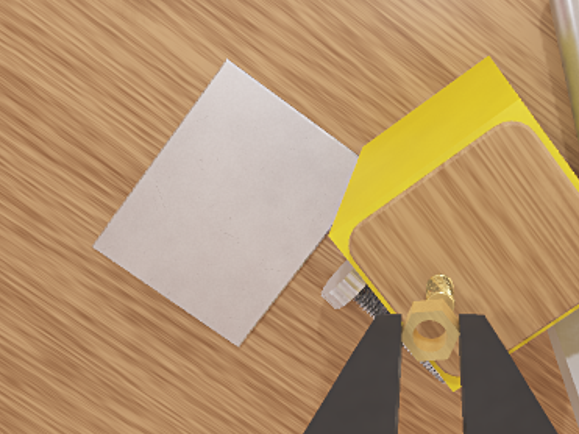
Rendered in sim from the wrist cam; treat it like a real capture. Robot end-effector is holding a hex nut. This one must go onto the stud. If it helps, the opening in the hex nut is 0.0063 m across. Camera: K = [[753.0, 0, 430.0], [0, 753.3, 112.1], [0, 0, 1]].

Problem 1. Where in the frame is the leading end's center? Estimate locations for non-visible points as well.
[431, 323]

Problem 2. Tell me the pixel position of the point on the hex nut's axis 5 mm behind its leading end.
[429, 335]

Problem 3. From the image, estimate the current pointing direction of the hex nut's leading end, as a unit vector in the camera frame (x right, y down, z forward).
[0.05, -0.18, 0.98]

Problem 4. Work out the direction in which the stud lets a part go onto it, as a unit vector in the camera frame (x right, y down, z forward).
[0.00, -0.18, 0.98]

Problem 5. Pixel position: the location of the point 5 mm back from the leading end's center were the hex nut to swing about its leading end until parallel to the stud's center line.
[431, 335]

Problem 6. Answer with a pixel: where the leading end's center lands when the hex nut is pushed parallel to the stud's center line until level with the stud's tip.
[431, 299]

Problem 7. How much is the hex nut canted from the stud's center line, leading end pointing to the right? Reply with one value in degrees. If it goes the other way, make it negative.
3

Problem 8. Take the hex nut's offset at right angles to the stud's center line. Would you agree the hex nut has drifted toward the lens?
Yes

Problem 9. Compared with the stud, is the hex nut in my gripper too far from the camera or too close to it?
It's too close to the camera.
